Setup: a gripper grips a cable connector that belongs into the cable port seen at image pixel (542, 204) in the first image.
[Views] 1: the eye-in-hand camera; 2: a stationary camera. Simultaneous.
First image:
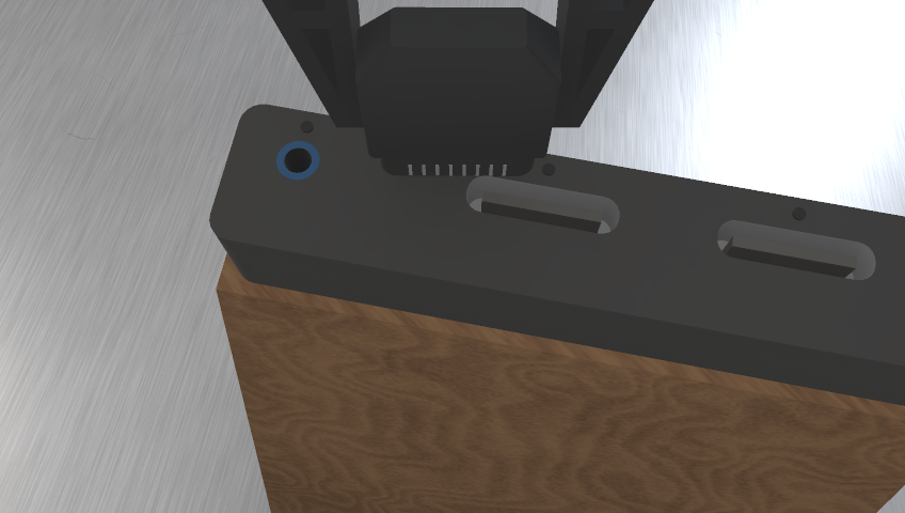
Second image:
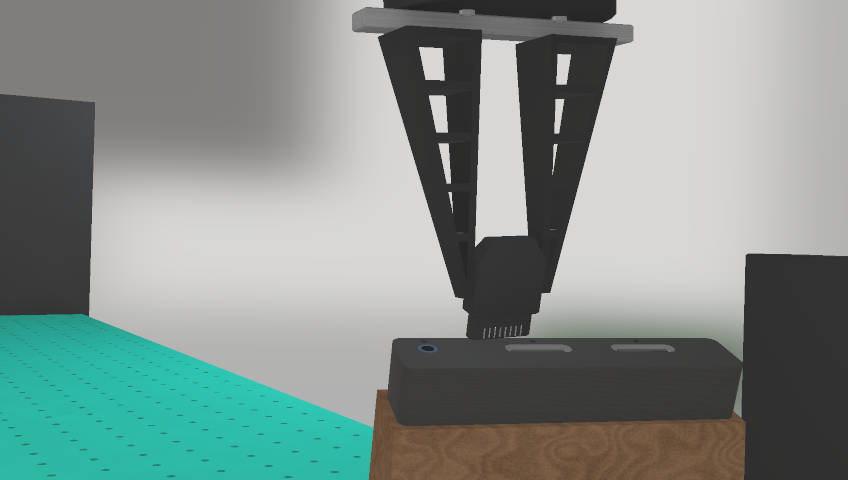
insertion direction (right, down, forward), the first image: [0.00, 0.35, 0.94]
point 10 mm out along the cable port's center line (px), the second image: [542, 321]
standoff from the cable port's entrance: 3.5 mm

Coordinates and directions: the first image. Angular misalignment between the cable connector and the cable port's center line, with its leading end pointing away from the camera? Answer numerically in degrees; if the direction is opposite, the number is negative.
-1
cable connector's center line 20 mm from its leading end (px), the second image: [504, 278]
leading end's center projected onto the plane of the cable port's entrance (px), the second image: [496, 344]

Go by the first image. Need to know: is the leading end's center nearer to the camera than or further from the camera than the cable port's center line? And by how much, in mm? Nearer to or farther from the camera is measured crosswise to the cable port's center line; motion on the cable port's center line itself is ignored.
4.5 mm further
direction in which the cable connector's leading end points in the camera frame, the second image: [-0.10, 0.96, 0.27]

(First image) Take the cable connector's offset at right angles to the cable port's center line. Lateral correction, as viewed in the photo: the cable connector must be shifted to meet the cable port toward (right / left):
Right

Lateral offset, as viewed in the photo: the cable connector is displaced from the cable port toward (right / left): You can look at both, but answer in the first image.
Left
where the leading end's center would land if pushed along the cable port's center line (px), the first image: [457, 169]
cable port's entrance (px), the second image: [538, 348]

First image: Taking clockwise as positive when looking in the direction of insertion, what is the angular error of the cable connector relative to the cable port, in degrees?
-11°
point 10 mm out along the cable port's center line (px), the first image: [548, 176]
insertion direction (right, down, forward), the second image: [-0.10, 0.95, 0.29]
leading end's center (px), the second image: [497, 334]
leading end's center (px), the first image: [457, 159]

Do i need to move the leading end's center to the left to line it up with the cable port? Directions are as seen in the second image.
no

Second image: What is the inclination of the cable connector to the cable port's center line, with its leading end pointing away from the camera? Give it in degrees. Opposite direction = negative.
-1

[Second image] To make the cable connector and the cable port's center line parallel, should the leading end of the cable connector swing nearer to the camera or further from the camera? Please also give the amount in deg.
1° further
